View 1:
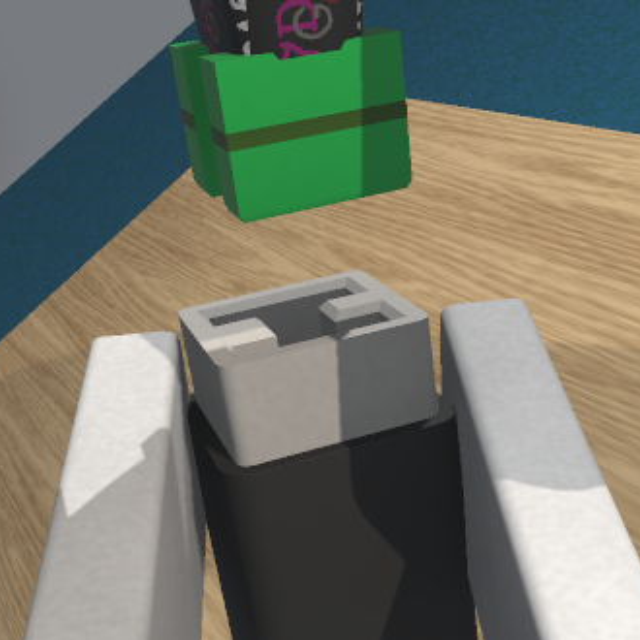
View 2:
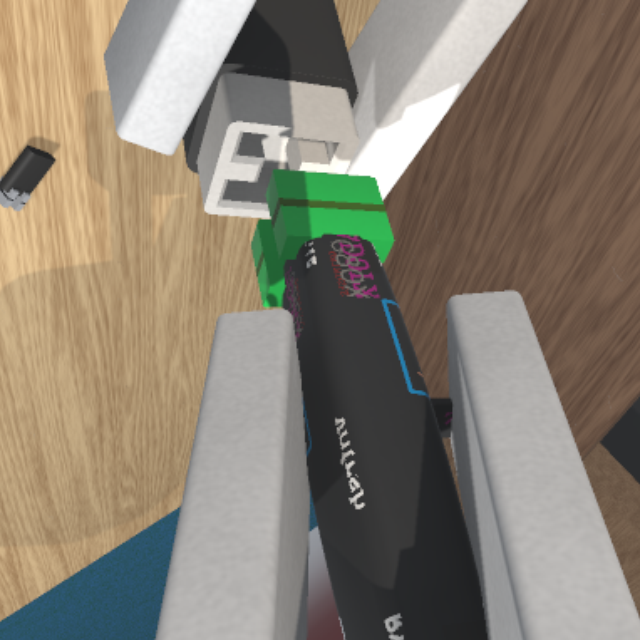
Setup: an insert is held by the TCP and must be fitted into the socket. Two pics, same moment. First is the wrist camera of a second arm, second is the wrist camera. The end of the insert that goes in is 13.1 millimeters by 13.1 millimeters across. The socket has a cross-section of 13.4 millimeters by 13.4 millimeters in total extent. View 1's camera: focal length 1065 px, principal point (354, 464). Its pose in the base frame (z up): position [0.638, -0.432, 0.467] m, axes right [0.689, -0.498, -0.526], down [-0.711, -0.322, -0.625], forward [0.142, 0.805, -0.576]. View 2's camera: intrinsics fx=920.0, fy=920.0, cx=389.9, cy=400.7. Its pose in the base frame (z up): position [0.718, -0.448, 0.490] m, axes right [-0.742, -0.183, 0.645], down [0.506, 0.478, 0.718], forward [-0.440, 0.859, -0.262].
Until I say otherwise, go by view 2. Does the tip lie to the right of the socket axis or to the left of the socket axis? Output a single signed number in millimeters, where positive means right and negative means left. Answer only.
3.1

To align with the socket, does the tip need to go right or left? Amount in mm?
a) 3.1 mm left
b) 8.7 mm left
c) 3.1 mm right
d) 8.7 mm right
a

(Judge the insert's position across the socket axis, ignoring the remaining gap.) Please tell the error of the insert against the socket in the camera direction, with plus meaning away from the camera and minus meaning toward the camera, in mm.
-6.8 mm

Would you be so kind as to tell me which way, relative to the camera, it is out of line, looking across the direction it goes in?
Toward the camera

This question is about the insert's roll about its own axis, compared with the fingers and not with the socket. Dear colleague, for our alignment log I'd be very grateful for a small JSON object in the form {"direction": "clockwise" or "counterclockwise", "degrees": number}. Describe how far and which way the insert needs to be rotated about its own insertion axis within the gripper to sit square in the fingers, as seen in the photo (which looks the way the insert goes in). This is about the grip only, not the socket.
{"direction": "counterclockwise", "degrees": 20.6}

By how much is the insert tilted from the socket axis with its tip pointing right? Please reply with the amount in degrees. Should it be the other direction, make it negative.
-1.2

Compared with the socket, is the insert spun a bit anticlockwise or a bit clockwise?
anticlockwise

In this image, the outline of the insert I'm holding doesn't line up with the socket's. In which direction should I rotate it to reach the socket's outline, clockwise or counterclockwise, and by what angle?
Clockwise, 1.7°.

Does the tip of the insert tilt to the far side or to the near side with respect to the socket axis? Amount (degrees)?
2.8° to the far side

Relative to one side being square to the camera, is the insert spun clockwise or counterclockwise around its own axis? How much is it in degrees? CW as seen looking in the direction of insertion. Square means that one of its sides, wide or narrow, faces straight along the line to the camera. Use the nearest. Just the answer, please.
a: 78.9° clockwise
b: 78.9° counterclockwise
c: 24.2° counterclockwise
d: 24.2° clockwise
d
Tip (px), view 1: (299, 187)
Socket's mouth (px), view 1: (296, 313)
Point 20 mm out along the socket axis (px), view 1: (258, 72)
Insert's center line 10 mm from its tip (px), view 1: (280, 49)
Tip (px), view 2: (311, 208)
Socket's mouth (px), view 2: (280, 175)
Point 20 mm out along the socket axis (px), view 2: (304, 294)
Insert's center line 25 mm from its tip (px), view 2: (351, 372)
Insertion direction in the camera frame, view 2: [-0.21, -0.87, 0.44]
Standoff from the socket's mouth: 12.1 mm
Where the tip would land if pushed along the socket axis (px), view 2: (295, 137)
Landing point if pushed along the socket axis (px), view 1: (321, 337)

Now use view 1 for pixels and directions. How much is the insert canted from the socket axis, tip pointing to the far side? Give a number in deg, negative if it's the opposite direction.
2.9

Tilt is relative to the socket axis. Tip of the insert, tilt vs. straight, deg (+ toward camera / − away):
-2.9°

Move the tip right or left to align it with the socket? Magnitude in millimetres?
1.8 mm left

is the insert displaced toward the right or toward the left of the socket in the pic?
toward the right
